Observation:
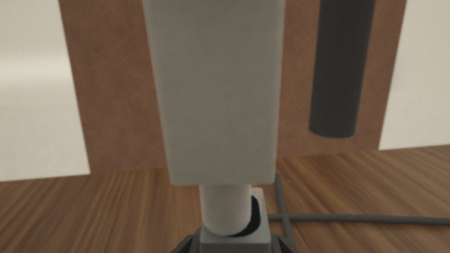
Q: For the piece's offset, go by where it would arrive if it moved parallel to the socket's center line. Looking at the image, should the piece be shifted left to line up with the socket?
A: No
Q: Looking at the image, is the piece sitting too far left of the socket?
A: Yes
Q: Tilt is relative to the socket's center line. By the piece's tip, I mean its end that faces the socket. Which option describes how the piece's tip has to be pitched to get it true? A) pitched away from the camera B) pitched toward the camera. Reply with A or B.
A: B
